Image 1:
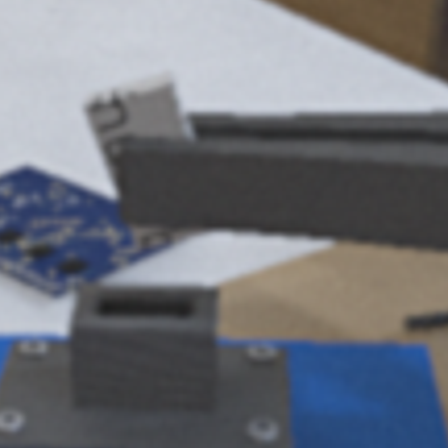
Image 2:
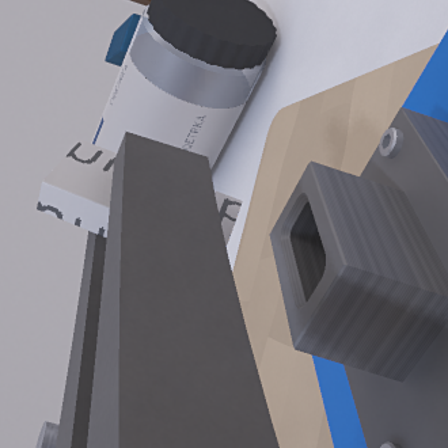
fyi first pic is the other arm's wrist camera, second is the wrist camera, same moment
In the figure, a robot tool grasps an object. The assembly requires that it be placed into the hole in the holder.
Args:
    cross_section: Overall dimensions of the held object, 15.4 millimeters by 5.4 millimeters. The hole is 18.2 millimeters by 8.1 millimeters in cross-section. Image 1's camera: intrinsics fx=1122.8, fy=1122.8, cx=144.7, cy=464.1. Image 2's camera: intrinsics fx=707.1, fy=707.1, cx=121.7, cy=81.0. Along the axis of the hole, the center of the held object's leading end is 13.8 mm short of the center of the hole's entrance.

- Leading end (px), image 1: (178, 233)
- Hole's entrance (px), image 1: (145, 304)
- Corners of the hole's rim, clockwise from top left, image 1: (100, 293), (194, 295), (192, 315), (95, 313)
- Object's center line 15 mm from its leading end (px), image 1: (152, 160)
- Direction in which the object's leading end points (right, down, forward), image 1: [0.32, 0.71, 0.63]
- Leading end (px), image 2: (229, 239)
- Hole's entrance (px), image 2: (301, 247)
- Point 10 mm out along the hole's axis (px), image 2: (244, 229)
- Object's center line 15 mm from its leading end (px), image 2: (137, 203)
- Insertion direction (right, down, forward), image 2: [0.94, 0.32, 0.09]
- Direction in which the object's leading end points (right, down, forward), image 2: [0.92, 0.33, -0.22]
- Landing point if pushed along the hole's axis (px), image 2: (312, 265)
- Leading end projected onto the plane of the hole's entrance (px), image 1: (178, 300)
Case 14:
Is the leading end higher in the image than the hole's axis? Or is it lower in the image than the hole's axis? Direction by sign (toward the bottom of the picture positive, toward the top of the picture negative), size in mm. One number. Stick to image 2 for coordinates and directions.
2.2
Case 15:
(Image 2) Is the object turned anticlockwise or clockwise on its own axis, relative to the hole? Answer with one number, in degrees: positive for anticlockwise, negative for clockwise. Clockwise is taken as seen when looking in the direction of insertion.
0
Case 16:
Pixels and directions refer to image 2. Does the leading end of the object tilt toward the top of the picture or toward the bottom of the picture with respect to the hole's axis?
Down
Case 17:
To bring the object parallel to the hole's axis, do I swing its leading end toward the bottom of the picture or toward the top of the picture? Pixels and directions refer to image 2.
Up
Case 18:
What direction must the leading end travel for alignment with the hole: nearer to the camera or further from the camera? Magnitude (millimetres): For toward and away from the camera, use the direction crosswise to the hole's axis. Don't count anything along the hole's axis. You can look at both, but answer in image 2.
5.9 mm further
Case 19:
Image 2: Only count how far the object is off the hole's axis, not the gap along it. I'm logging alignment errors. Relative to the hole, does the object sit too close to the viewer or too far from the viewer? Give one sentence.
It sits too close to the viewer.
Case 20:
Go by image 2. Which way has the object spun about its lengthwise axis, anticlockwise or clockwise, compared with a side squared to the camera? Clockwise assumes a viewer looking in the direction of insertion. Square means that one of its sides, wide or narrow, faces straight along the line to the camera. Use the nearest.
Clockwise
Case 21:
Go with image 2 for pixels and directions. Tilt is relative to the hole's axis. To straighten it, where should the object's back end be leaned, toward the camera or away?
It should be leaned toward the camera.
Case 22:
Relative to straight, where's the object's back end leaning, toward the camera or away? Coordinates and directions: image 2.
It's leaning away from the camera.
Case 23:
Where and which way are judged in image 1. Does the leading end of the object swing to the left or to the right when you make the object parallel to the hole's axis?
Left
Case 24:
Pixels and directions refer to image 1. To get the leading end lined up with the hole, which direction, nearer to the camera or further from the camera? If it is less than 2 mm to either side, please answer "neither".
neither
